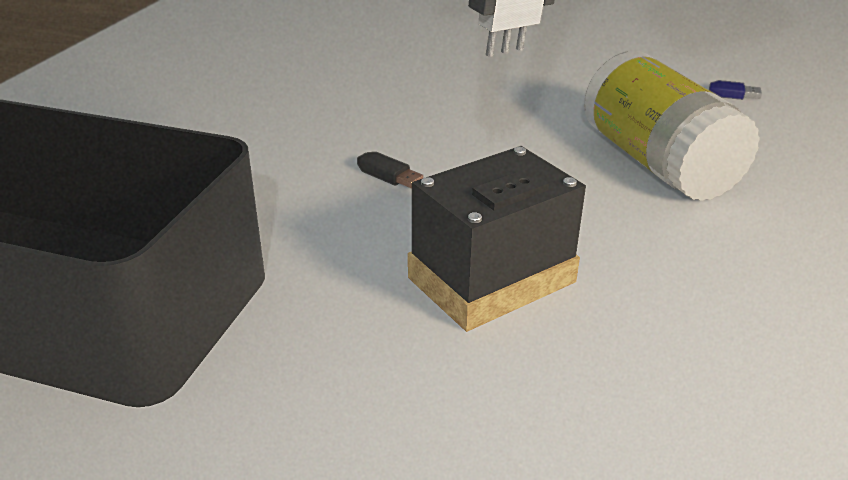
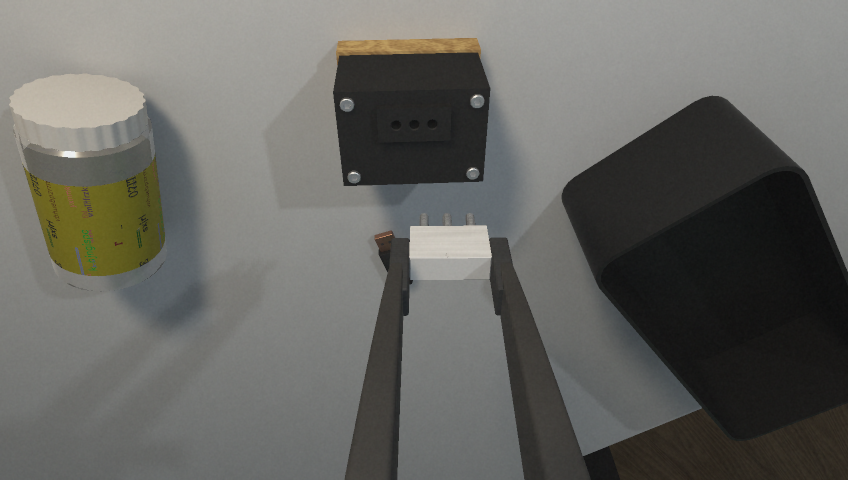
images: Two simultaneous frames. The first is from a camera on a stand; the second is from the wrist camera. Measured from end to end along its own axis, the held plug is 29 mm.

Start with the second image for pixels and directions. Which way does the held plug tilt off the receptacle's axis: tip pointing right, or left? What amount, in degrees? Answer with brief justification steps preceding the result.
Tip at [446, 216]
20 mm back along its center line: [449, 251]
If it were straight, that would be at [452, 254]
The difference has a component of 2.8 px left
At about 3.12 px/mm, that's 2.8 / 3.12 = 0.9 mm
Its back end leans asin(0.9 / 20) = 3° that way, so its tip points right
=> Right, 3°
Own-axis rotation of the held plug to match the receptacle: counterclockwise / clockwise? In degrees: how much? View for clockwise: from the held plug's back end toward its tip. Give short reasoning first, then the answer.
Across its tip, its midline runs from [419, 217] to [473, 216]
Matched to the receptacle, that would run from [419, 217] to [473, 216]
So it's rolled about 0°
=> 0°
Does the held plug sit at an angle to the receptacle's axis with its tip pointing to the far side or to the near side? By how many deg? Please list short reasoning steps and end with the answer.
If it were straight, the held plug would be seen about 38° from end-on
It's seen about 33° from end-on
Its back end leans 38 - 33 = 5° to the near side, so its tip points to the far side
=> Far side, 5°
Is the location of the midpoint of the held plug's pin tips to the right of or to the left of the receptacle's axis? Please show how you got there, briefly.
Tip at [446, 216], receptacle at [414, 125]
Gap along the axis ≈ 66.4 mm
Pushed straight in, it lands at [433, 126]
Its miss has a component of 19.4 px right
Scale that way ≈ 2.26 px/mm
Offset = 19.4 / 2.26 = 8.6 mm
=> Right
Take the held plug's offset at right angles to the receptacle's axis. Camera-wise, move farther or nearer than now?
Nearer
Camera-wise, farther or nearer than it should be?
Farther
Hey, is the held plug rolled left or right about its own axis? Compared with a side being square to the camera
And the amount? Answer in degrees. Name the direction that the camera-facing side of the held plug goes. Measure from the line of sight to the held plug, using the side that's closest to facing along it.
Right, 4°
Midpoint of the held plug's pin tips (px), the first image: [504, 51]
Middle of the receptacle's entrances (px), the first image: [511, 185]
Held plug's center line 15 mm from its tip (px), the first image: [510, 16]
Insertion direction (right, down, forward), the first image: [-0.01, 0.82, 0.57]
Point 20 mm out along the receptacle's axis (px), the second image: [416, 148]
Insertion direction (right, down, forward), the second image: [-0.05, -0.64, 0.77]
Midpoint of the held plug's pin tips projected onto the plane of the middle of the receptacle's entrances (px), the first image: [495, 190]
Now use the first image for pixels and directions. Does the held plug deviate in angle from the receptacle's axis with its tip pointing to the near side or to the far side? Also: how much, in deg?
Far side, 1°
